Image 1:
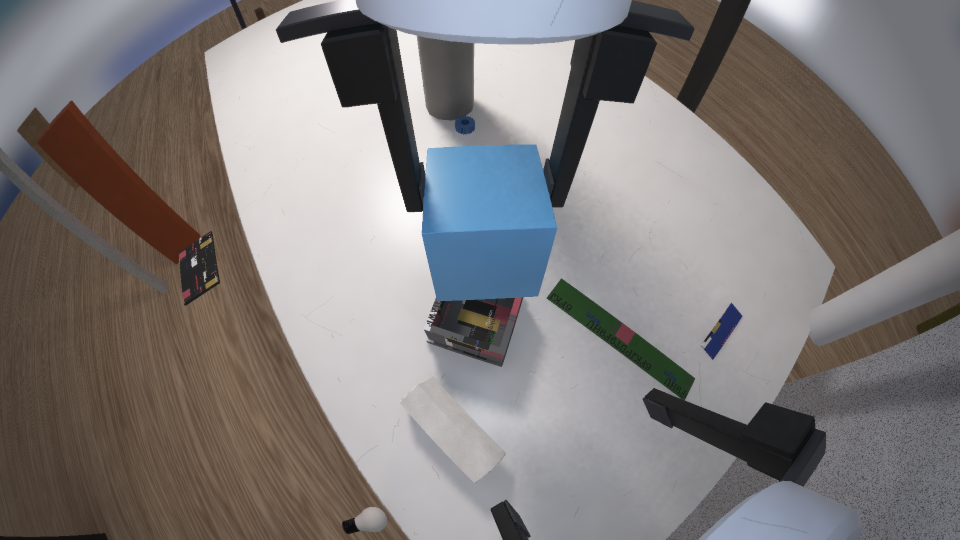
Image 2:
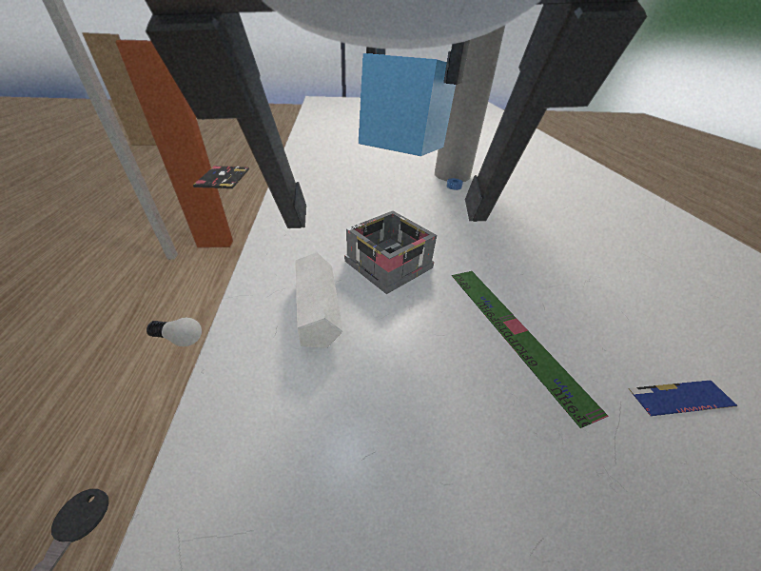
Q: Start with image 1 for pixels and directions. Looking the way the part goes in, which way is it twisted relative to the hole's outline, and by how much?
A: Counterclockwise, 20.8°
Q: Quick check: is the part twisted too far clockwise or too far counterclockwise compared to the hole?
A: counterclockwise
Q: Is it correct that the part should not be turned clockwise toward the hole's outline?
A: No
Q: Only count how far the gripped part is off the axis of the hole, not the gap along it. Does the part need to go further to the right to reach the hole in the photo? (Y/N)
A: N
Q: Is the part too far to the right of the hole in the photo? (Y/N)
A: Y
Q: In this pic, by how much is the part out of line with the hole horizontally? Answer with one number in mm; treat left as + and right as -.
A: -5 mm
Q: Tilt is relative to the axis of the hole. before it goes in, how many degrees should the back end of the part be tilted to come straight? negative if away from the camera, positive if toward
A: +7.2°
